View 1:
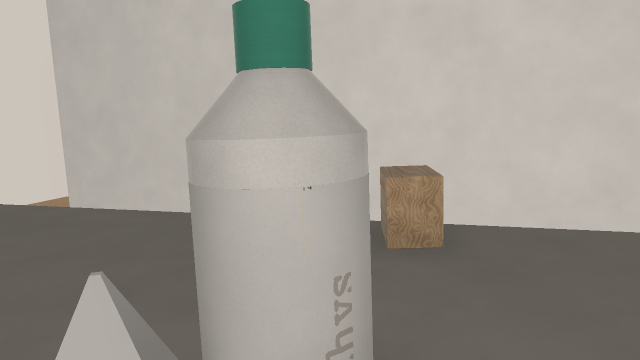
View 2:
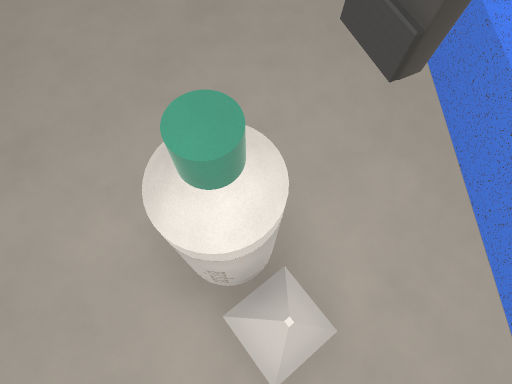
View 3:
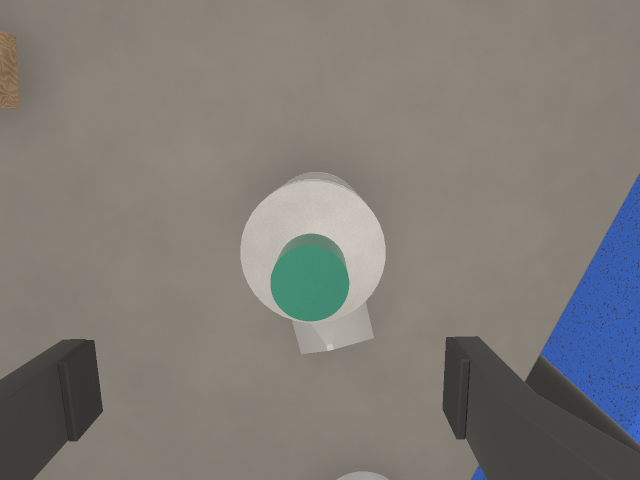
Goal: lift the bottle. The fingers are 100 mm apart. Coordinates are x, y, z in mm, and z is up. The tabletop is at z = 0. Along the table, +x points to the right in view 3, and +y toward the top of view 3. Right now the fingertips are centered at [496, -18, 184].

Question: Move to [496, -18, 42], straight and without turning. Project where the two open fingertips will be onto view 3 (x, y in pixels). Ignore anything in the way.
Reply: [218, 258] and [379, 257]

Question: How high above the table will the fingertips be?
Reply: 42 mm

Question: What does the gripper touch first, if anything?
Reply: The bottle
